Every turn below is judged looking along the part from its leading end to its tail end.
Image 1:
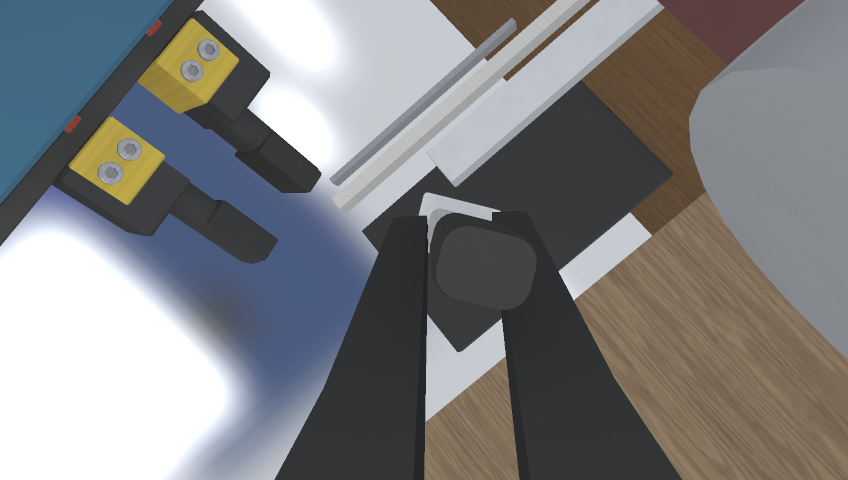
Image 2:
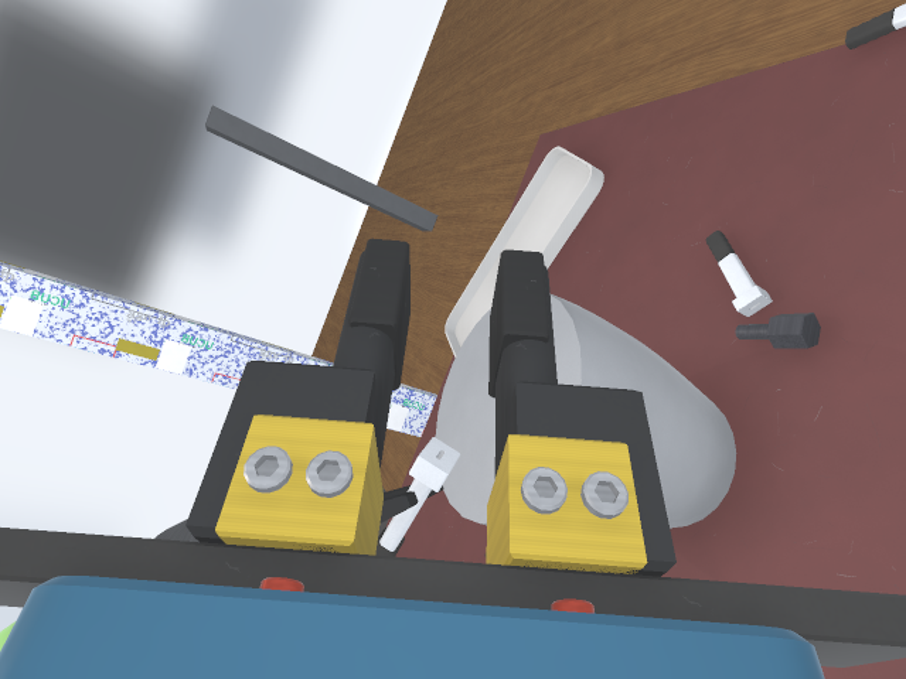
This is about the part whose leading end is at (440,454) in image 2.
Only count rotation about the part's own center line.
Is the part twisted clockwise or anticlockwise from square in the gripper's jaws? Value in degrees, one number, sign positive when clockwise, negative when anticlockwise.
-17

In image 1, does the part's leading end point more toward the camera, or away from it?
Away

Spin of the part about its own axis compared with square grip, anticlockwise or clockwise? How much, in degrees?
Anticlockwise, 17 deg
